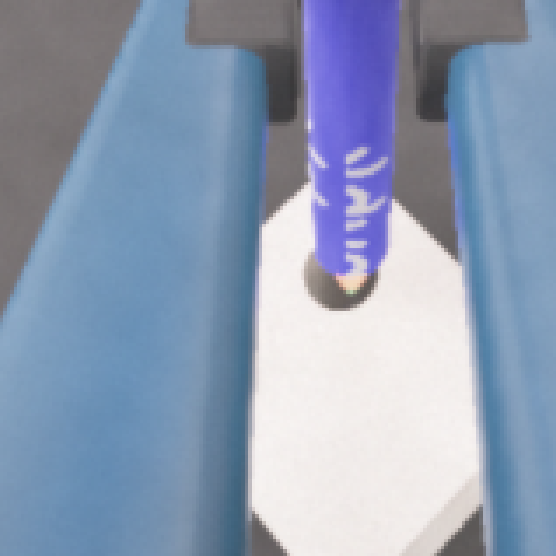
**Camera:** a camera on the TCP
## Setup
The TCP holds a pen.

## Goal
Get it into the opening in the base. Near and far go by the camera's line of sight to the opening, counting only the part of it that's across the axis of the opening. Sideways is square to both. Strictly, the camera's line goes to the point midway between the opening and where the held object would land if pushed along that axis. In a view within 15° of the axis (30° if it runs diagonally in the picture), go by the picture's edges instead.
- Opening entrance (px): [341, 272]
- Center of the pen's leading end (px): [350, 290]
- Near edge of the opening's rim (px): [359, 305]
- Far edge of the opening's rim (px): [322, 239]
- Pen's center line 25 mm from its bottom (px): [351, 192]
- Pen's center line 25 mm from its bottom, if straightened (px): [325, 244]

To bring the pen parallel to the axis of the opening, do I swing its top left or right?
Left

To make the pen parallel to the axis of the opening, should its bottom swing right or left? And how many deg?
14 deg right

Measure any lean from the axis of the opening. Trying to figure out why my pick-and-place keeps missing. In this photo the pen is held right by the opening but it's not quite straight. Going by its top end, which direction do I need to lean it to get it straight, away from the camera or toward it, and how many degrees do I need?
Toward the camera, 11°

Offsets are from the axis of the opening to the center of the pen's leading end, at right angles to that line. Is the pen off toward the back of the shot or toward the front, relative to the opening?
Toward the front

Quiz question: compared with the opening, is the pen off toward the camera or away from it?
Toward it
